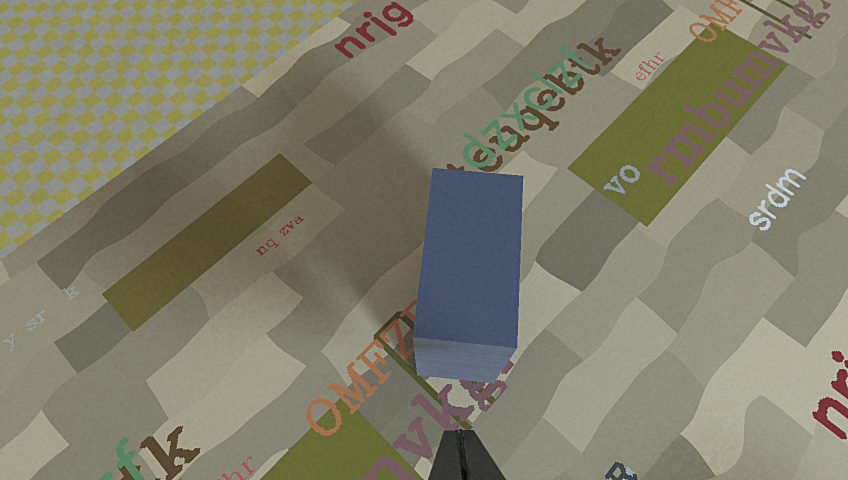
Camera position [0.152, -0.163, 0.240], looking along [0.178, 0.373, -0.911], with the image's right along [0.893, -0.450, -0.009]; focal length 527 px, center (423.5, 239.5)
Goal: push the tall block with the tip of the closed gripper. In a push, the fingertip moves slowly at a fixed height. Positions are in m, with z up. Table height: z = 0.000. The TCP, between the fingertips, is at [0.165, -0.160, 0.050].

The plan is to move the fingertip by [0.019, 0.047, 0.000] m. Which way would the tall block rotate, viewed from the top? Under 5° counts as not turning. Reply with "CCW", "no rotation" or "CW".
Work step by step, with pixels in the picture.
The push goes from [458, 452] to [444, 306].
In the picture, it goes mostly up.
The center of mass is at [465, 284]. Projected to the push's height, it's at [468, 271].
The push's line passes left of the center of mass.
Pushing up, left of the center of mass, turns it clockwise.
Answer: CW
